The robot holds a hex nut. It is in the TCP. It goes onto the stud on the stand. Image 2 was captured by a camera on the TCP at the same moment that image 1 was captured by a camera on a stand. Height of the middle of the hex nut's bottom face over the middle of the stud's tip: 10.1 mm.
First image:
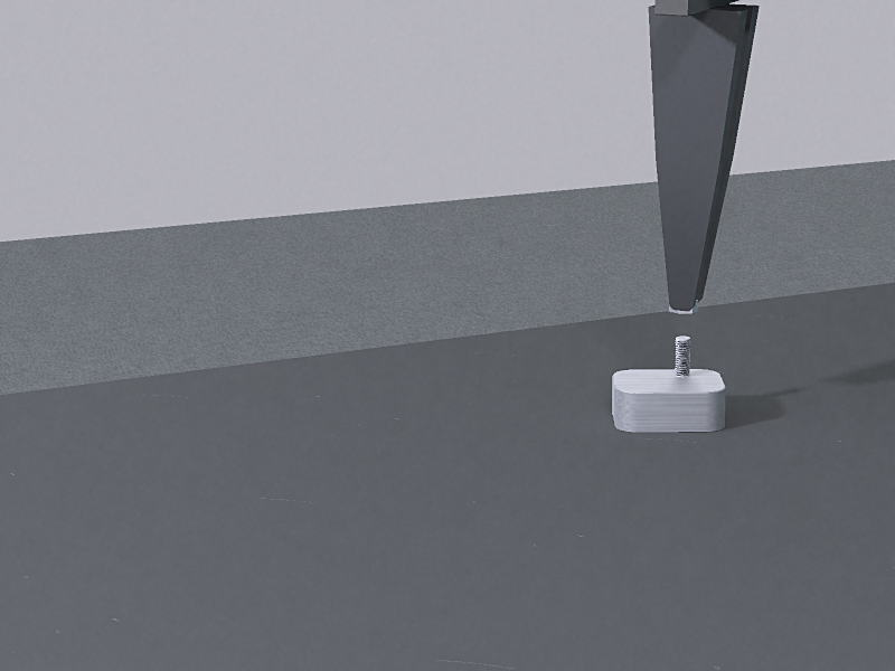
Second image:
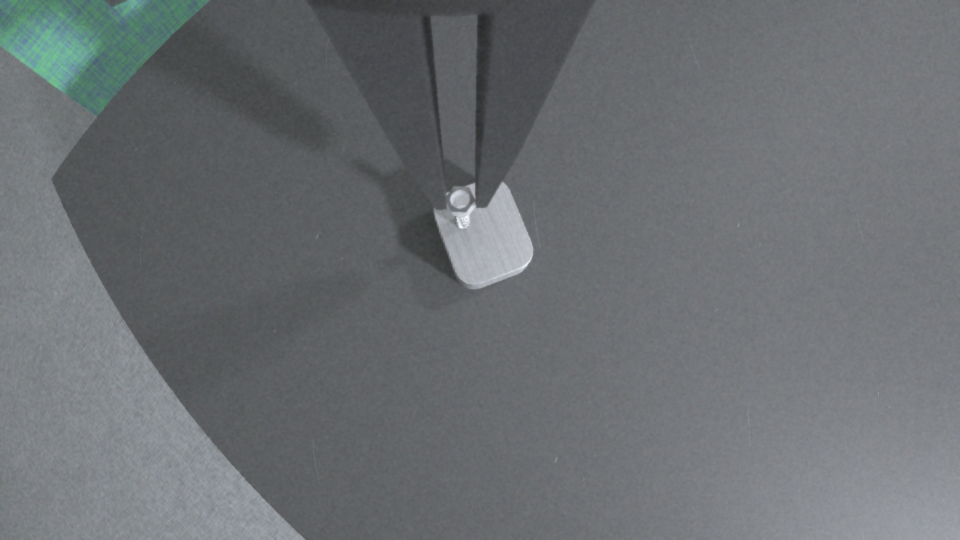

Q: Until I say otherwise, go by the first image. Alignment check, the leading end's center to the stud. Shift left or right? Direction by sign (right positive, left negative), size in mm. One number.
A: 0

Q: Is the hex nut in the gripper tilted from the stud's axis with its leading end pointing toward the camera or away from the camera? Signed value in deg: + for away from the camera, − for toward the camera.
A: -8

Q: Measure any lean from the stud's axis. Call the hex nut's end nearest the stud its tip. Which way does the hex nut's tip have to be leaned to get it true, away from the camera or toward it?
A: Away
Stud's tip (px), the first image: x=683, y=337
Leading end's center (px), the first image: x=682, y=312
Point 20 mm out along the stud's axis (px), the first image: x=683, y=287
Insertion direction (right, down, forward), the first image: [0.02, 0.97, 0.24]
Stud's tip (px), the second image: x=461, y=211
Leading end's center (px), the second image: x=462, y=203
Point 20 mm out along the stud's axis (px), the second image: x=461, y=194
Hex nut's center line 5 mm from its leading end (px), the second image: x=460, y=199
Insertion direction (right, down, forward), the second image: [-0.02, 0.17, 0.99]
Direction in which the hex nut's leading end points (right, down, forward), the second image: [0.11, 0.16, 0.98]
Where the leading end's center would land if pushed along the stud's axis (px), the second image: x=462, y=211
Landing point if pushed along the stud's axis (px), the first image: x=682, y=337
